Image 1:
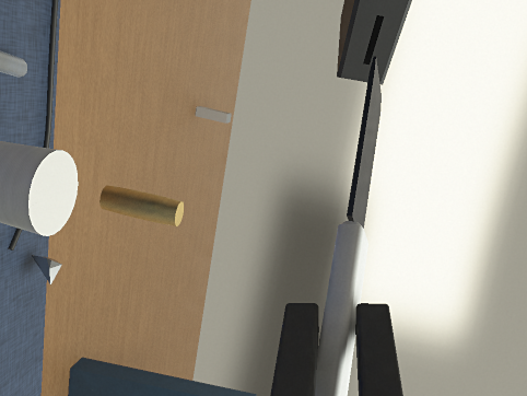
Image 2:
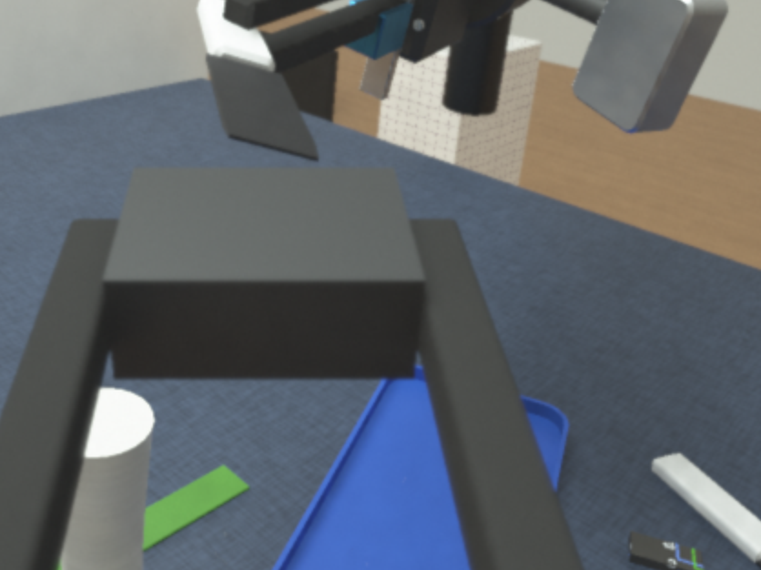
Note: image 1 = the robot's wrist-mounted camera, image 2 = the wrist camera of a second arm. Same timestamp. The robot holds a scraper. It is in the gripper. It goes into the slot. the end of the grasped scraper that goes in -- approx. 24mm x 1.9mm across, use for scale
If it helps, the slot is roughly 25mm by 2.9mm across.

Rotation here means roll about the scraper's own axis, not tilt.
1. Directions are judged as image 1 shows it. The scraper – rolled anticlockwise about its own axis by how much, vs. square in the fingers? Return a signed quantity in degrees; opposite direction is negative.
10.0

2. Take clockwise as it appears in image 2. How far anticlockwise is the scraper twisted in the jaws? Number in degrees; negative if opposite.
-10.0
